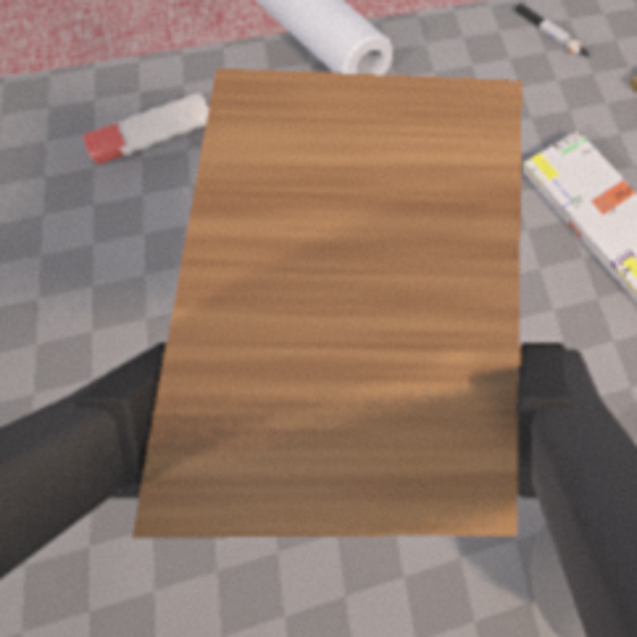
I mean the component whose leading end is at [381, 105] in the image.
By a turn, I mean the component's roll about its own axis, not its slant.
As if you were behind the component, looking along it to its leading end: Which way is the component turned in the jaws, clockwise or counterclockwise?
clockwise
